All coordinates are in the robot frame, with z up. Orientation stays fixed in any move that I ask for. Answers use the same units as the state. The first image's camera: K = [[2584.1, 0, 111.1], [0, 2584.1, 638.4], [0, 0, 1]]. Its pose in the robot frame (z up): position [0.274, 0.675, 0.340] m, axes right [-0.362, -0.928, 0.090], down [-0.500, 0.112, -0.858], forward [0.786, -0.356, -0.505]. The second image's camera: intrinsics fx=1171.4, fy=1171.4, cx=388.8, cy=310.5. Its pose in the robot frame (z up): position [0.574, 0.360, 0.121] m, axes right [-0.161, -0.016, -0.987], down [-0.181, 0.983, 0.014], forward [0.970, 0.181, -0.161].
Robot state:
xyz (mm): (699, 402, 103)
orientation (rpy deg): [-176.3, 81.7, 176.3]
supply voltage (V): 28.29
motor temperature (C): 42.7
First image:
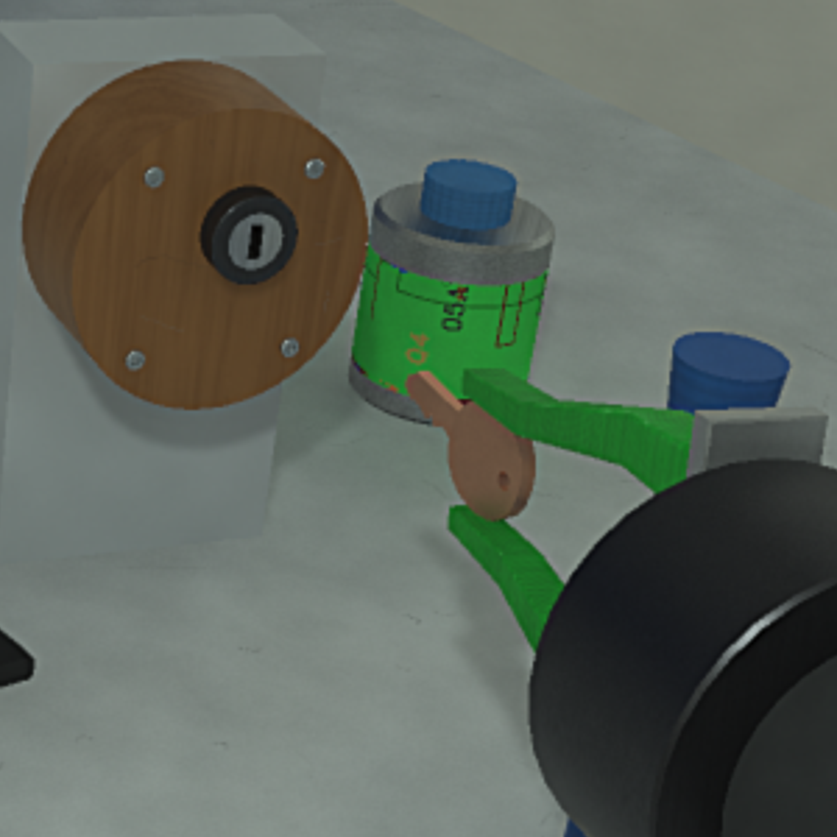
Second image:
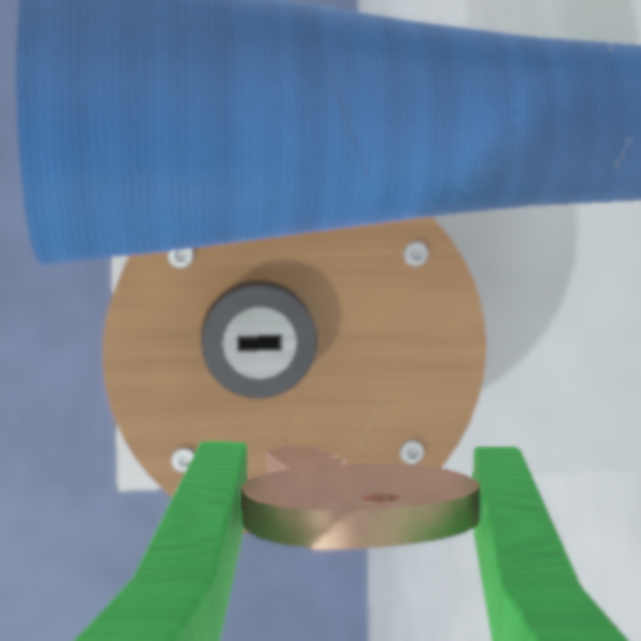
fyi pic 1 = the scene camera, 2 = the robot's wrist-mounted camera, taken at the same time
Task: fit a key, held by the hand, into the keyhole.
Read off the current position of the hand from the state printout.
(699, 402, 103)
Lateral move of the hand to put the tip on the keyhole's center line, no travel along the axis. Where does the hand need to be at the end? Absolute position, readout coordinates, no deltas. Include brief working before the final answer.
Now at (699, 402, 103)
Move by (0, 2, 0)
x: 699 + 0 = 699
y: 402 + 2 = 404
z: 103 + 0 = 103
Answer: (699, 404, 103)
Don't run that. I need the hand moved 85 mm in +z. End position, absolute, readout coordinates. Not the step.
(699, 402, 188)
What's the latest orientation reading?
[-176.3, 81.7, 176.3]
